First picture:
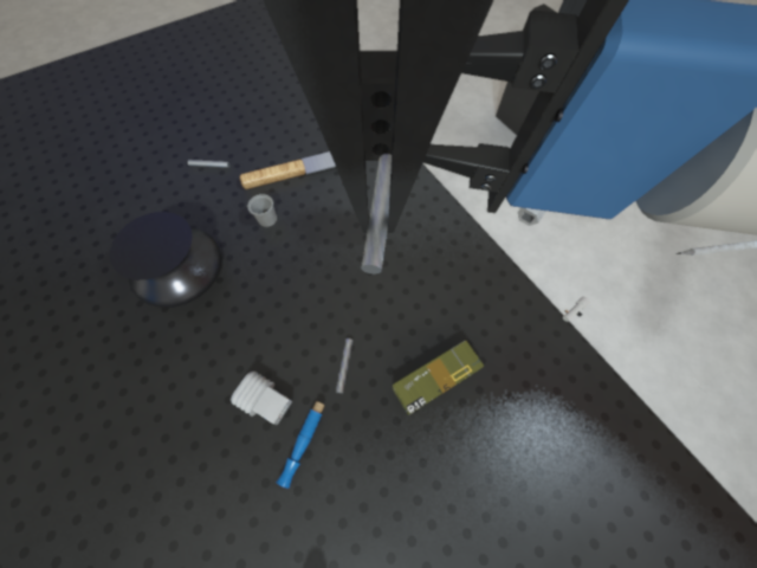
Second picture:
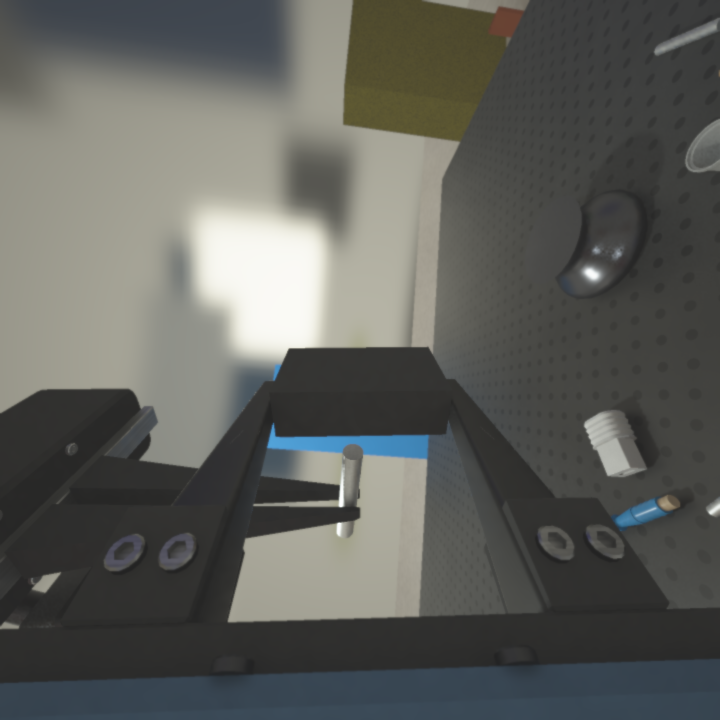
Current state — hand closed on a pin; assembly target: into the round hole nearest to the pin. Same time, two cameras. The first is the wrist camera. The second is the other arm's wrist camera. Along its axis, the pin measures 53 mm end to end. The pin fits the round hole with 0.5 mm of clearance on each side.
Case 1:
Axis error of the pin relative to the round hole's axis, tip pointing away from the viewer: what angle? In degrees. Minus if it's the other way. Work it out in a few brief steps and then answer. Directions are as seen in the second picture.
Tip at [353, 451]
50 mm back along its center line: [345, 526]
If it were straight, that would be at [353, 540]
The difference has a component of 13.4 px away from the viewer
At about 2.08 px/mm, that's 13.4 / 2.08 = 6.4 mm
Its tail end leans asin(6.4 / 50) = 7° that way, so its tip points toward the viewer
Final answer: -7
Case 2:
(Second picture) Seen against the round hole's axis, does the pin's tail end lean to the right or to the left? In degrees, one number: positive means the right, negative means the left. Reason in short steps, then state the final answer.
Tip at [353, 451]
50 mm back along its center line: [345, 526]
If it were straight, that would be at [353, 540]
The difference has a component of 8.6 px to the left
At about 2.25 px/mm, that's 8.6 / 2.25 = 3.8 mm
Its tail end leans asin(3.8 / 50) = 4° that way, so its tip points to the right
Final answer: -4
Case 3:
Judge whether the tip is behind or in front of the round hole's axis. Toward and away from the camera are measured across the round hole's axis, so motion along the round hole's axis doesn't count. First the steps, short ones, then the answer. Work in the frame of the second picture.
The second picture: tip at [353, 451], round hole at [359, 400]
The first picture: tip at [388, 160], round hole at [380, 127]
Let g be the gap along the axis, d the offset away from the second picture's camera, and s the offset to the right in the second picture
s ≈ -2.2 mm
In the second picture it looks 18.7 mm out along the axis: 0.84 g - 0.54 d - 0.01 s = 18.7
In the first picture it looks 3.1 mm across the axis (right is positive): -1.0 d + 0.01 s = 3.1
Solving: g = 20.2 mm, d = -3.1 mm
Final answer: in front
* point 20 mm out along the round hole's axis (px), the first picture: [380, 163]
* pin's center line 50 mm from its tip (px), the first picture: [372, 262]
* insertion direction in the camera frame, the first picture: [0.00, -0.95, 0.32]
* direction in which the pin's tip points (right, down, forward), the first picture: [0.13, -0.91, 0.39]
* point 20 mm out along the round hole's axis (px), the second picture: [359, 445]
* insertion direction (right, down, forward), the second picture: [0.00, -0.90, -0.43]
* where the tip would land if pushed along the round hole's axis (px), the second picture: [352, 405]
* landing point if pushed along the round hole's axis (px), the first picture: [387, 123]
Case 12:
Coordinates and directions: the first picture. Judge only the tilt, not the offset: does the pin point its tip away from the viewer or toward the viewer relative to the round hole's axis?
away
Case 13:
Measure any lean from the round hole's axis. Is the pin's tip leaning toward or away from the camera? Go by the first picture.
It's leaning away from the camera.
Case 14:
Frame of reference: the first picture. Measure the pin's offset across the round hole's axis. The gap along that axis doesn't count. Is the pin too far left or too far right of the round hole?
right
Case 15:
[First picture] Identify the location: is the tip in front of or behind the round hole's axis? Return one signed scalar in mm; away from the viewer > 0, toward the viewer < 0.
-2.2
